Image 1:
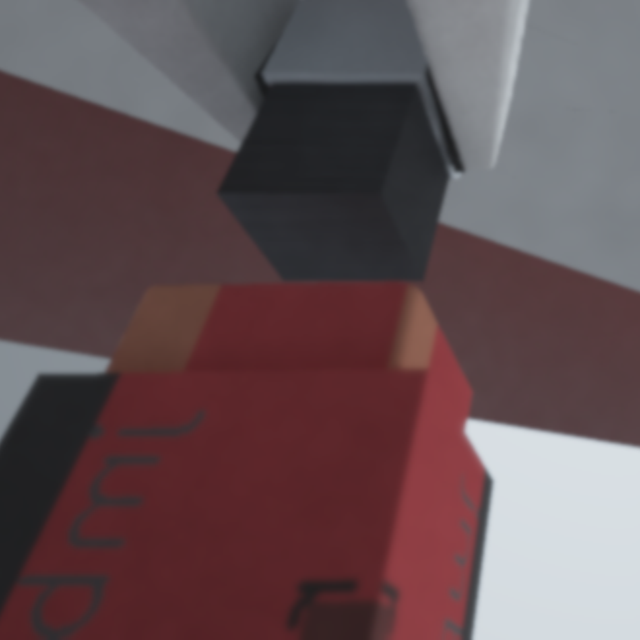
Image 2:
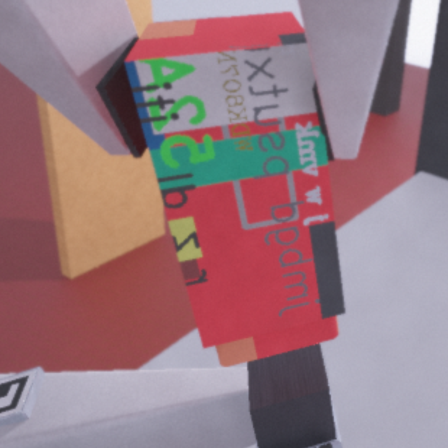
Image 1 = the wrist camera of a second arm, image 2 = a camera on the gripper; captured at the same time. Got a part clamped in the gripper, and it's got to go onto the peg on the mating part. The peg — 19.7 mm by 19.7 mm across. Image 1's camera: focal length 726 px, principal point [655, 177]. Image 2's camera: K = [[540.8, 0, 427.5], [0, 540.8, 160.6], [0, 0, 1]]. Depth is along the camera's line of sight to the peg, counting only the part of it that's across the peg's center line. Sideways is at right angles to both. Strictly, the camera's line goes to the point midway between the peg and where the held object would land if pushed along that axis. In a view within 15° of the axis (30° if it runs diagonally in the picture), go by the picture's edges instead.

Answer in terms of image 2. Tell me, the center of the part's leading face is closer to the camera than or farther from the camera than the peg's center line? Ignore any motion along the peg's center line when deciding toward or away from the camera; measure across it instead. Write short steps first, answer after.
Image 2: leading end at [276, 315], peg at [286, 370]
Image 1: leading end at [328, 346], peg at [327, 240]
Let g be the gap along the axis, d the offset away from image 2's camera, and s the offset to the right in image 2
s ≈ 0.0 mm
In image 2 it looks 13.7 mm out along the axis: 0.7 g + 0.71 d = 13.7
In image 1 it looks 11.5 mm out along the axis: 0.86 g - 0.27 d + 0.44 s = 11.5
Solving: g = 14.8 mm, d = 4.7 mm
Answer: farther

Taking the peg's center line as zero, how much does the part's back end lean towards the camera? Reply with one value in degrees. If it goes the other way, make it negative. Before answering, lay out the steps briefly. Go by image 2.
If it were straight, the part would be seen about 50° from end-on
It's seen about 51° from end-on
Its back end leans 51 - 50 = 1° farther from the camera, so its leading end points closer to the camera
Answer: -1

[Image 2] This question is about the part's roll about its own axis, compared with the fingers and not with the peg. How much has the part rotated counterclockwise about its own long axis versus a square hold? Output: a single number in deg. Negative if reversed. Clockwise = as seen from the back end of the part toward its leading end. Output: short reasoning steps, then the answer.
Across its leading end, its midline runs from [219, 329] to [330, 302]
Square in the fingers, that would run from [223, 315] to [330, 315]
So it's rolled about 21° counterclockwise
Answer: 21
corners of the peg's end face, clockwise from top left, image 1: [215, 193], [380, 194], [423, 281], [283, 280]
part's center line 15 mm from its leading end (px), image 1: [286, 480]
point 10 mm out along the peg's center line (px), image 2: [281, 342]
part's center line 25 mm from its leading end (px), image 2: [261, 234]
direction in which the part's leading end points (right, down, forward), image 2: [0.03, 0.90, 0.43]
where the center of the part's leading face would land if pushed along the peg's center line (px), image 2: [284, 357]
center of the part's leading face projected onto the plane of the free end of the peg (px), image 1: [363, 240]
